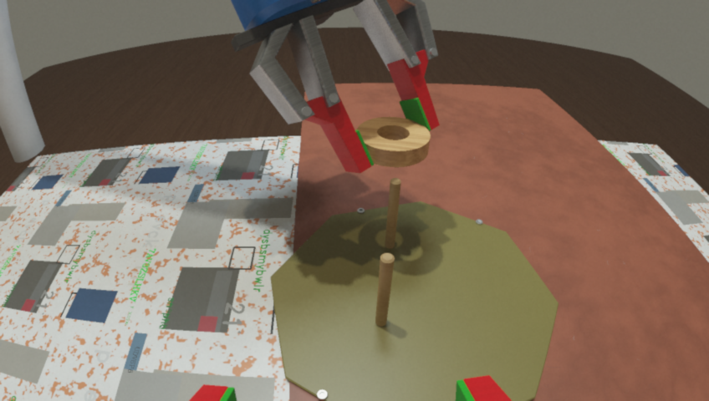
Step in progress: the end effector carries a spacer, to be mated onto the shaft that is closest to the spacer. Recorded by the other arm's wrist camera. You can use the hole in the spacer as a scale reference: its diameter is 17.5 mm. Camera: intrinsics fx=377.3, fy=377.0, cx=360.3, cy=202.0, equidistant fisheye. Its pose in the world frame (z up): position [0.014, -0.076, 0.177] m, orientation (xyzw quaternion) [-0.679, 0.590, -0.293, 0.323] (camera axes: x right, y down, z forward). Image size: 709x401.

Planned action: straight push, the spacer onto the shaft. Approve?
Yes. It's lined up and straight, so slide it straight on.
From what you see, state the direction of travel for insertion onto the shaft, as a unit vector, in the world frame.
[0.00, 0.00, -1.00]
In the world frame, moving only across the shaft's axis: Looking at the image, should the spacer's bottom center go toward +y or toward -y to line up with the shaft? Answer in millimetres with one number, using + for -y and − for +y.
3.3
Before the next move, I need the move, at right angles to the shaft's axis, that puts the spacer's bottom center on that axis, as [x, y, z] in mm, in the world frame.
[-3.5, -3.3, 0.0]
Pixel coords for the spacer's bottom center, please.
[392, 148]
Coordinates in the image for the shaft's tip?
[395, 179]
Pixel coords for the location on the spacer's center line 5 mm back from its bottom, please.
[392, 140]
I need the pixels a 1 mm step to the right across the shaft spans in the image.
1.8
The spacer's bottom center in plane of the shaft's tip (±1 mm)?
No
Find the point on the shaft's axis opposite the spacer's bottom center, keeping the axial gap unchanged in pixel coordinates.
[398, 151]
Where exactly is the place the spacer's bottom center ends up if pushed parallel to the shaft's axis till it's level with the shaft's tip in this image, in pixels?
[390, 175]
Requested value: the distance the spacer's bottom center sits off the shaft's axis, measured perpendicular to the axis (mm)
4.8
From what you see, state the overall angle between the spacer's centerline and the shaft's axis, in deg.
0
